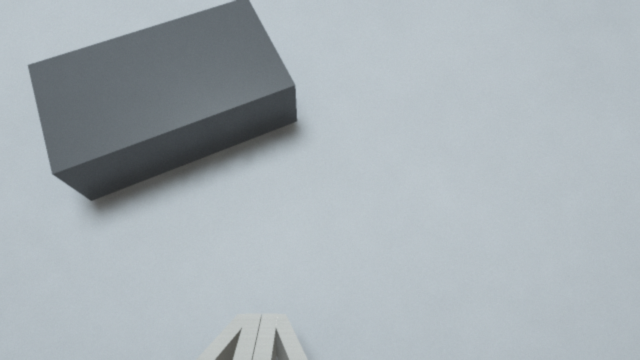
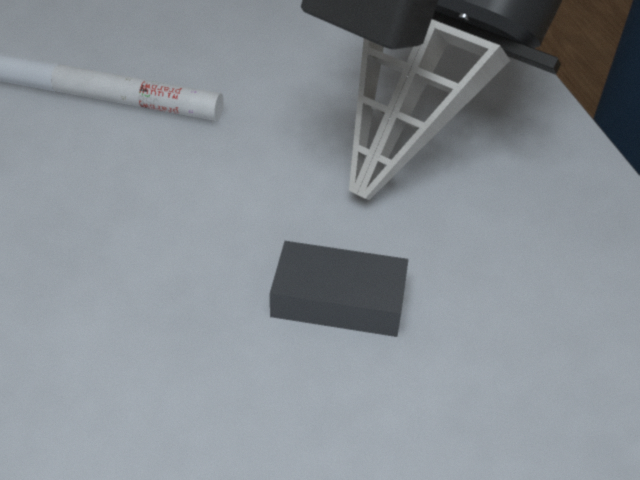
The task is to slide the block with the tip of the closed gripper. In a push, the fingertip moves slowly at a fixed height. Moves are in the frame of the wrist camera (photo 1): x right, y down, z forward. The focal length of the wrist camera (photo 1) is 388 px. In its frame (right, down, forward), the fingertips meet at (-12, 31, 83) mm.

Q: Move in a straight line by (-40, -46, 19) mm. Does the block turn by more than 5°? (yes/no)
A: yes

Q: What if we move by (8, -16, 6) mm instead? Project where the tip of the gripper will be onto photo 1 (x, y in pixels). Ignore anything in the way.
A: (301, 245)
